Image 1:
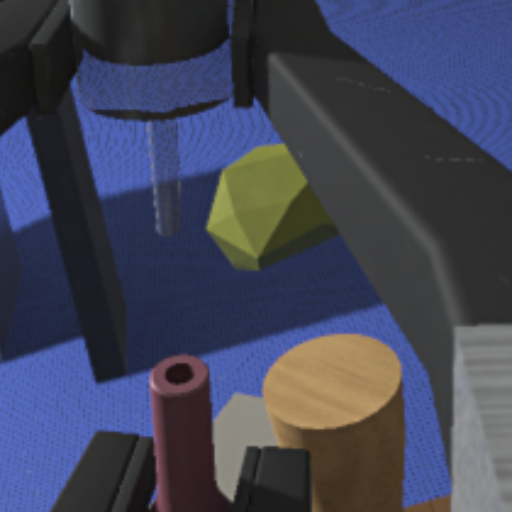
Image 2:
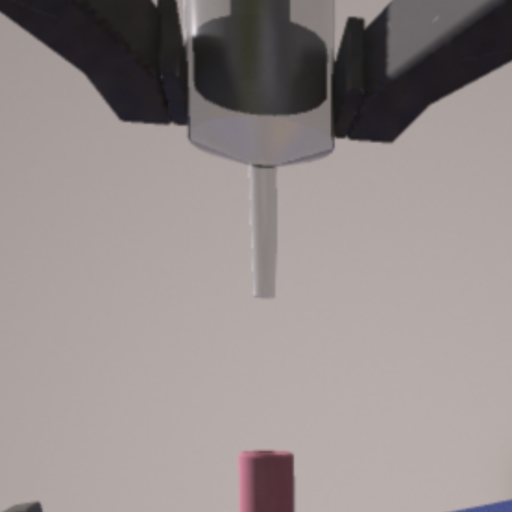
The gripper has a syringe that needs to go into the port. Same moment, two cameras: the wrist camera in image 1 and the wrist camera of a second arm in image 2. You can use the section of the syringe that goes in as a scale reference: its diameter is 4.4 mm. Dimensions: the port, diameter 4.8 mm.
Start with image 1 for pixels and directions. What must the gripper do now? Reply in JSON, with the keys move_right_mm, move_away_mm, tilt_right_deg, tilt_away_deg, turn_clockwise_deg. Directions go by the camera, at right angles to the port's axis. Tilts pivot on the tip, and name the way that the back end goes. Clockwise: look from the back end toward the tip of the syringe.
{"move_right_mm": 0.0, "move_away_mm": 0.0, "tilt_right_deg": 0, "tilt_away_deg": 0, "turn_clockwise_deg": 0}
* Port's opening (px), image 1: [179, 373]
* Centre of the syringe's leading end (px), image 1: [169, 230]
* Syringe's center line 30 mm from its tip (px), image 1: [156, 39]
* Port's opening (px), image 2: [266, 452]
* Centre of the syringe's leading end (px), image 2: [264, 297]
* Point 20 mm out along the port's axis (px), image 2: [265, 330]
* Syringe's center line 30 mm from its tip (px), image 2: [261, 93]
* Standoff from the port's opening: 25.2 mm
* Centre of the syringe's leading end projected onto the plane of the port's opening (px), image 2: [266, 452]
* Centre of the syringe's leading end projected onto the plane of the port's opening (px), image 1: [179, 373]
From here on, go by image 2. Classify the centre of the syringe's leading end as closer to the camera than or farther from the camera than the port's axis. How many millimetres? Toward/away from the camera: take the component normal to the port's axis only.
0.0 mm
